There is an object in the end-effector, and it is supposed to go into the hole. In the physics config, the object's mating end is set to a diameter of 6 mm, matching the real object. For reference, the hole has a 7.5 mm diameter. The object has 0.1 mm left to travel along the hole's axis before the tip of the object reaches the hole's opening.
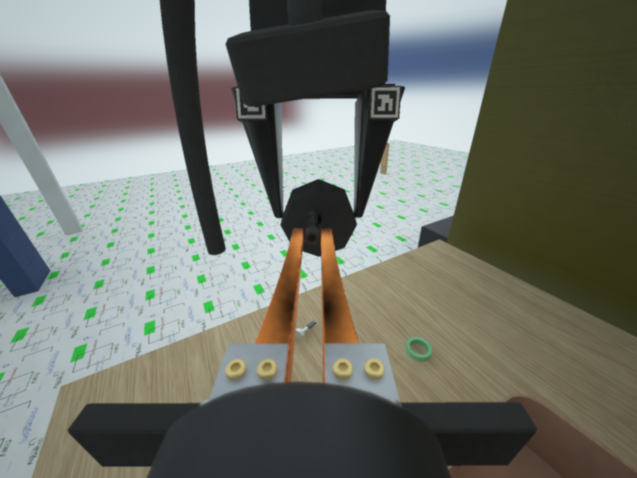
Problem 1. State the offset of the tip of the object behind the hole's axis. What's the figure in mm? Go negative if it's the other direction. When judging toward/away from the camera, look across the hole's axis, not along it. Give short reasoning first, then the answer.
Tip at (313, 215), hole at (316, 220)
Gap along the axis ≈ 0.1 mm
Pushed straight in, it lands at (313, 215)
Its miss has a component of 4.8 px toward the viewer
Scale that way ≈ 1.41 px/mm
Offset = 4.8 / 1.41 = 3.4 mm
Final answer: -3.4

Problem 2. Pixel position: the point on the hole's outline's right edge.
(322, 220)

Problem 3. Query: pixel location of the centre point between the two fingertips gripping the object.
(312, 230)

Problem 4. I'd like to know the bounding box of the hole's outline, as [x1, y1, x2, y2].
[310, 215, 322, 225]

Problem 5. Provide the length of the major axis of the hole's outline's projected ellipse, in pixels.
12 px

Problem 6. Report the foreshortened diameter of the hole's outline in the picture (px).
10 px

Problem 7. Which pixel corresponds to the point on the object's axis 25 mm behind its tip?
(312, 234)

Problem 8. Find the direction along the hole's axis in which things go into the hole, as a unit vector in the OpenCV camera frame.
[0.00, -0.50, 0.86]

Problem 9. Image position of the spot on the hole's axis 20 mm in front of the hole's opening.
(316, 235)

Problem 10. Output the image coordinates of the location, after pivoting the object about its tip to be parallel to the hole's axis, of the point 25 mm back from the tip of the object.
(312, 234)

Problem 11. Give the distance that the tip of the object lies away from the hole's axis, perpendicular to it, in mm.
4.1 mm
